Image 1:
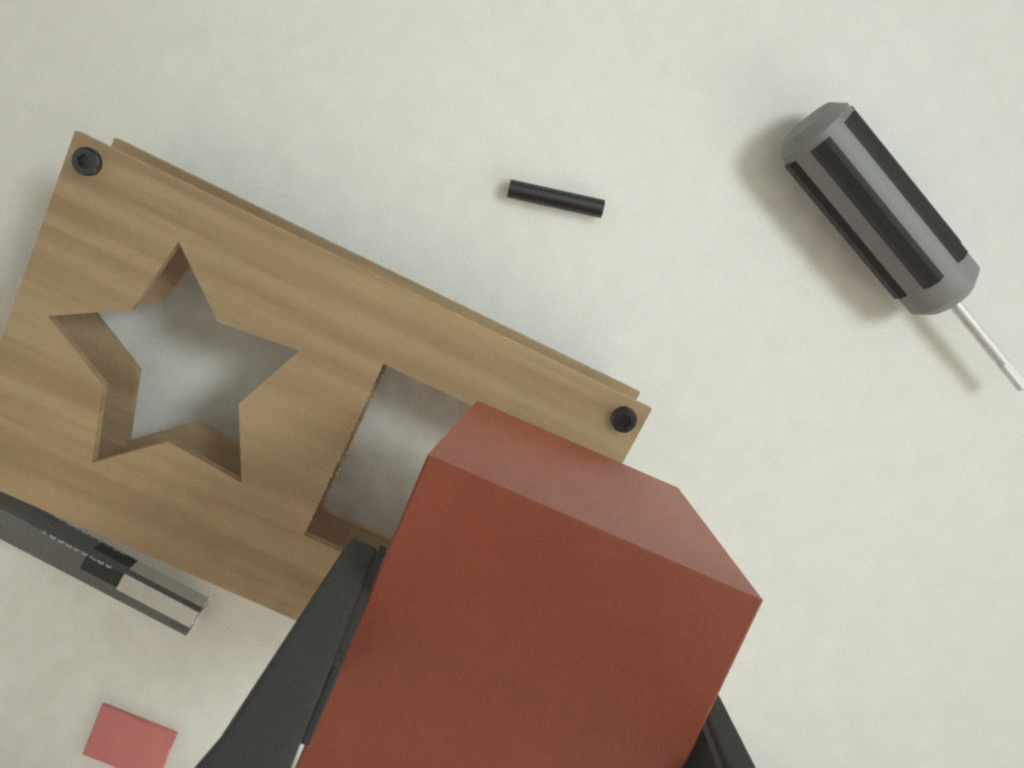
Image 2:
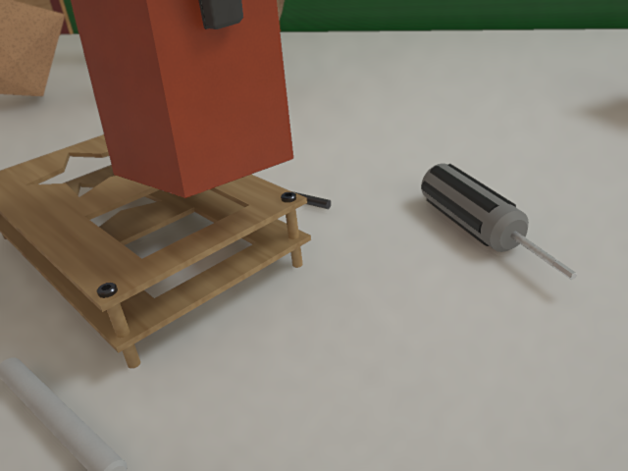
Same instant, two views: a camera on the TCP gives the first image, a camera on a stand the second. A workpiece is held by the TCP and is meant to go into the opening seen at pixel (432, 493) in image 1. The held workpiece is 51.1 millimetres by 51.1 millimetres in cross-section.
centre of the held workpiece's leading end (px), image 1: (534, 541)
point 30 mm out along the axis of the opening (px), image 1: (419, 538)
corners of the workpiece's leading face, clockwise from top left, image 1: (477, 400), (677, 487), (589, 679), (394, 593)
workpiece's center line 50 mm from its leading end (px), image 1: (527, 620)
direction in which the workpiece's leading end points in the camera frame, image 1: [0.06, -0.08, 1.00]
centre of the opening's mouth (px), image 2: (166, 210)
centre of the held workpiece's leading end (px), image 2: (203, 167)
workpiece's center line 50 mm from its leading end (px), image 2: (180, 34)
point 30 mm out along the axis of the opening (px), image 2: (149, 147)
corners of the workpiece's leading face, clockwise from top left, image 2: (113, 175), (217, 144), (294, 159), (185, 198)
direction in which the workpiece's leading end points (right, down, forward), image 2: [0.09, 0.91, 0.41]
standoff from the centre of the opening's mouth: 25 mm
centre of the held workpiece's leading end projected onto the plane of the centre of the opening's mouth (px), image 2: (215, 220)
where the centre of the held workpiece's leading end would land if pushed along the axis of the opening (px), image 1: (531, 503)

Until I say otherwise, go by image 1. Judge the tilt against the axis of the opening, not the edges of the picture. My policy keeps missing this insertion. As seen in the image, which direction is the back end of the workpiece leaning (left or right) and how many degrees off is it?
Left, 4 degrees

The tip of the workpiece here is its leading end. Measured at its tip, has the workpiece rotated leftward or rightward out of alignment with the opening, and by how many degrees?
Rightward, 4°

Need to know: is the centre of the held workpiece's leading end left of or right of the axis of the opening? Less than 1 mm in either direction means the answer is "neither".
right

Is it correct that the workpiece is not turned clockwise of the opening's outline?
Yes

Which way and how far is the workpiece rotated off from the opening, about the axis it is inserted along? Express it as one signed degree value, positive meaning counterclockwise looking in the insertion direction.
+3°

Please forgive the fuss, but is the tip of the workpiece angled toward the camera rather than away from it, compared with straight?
No
